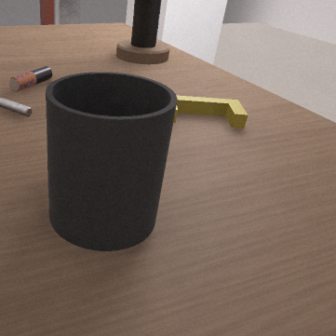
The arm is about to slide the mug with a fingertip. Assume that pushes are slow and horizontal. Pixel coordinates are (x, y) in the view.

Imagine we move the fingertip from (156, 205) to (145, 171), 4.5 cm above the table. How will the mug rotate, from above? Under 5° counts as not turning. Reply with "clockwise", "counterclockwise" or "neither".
counterclockwise
